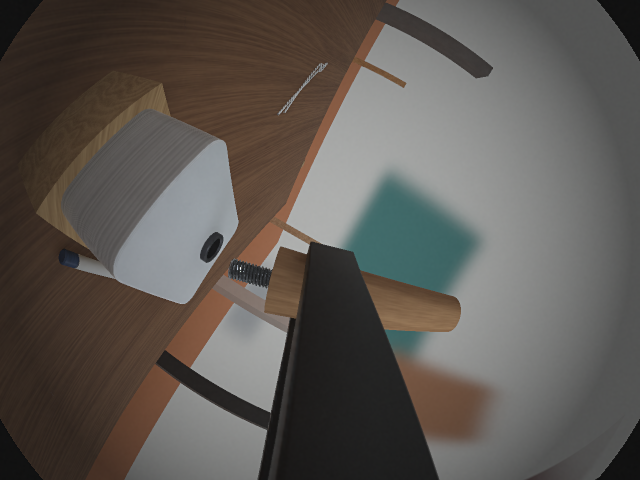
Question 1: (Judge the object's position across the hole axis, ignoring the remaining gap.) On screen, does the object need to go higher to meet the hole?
Yes
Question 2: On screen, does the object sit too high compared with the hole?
No
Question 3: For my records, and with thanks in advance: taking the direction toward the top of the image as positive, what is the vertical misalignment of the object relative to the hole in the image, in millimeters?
-3 mm
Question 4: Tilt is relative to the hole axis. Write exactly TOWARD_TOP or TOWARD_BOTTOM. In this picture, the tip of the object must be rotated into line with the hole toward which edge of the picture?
TOWARD_TOP
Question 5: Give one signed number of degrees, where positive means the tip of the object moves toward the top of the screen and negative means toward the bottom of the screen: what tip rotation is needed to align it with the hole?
15.8
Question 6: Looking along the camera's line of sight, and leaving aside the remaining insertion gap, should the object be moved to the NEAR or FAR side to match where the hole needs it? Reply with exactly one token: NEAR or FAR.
NEAR
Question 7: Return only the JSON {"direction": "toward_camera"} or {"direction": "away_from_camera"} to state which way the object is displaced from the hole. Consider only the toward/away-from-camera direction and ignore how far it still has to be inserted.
{"direction": "away_from_camera"}
